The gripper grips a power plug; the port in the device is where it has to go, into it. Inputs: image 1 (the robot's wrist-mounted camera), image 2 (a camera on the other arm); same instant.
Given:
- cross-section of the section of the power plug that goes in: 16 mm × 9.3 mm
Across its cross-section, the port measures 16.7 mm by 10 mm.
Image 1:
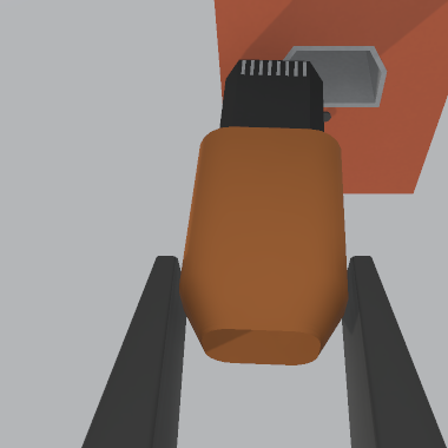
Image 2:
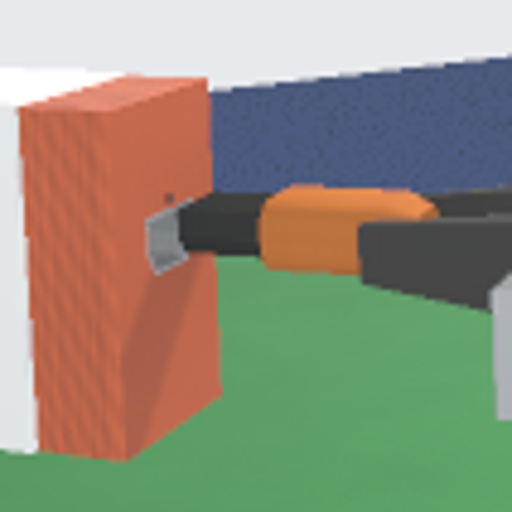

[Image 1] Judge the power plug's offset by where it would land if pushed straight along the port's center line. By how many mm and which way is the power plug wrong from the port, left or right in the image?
9.2 mm left
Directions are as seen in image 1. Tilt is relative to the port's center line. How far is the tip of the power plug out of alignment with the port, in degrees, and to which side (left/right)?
2 degrees, right
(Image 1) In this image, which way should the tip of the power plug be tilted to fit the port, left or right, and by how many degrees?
Left, 2 degrees
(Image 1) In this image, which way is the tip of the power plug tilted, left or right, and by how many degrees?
Right, 2 degrees
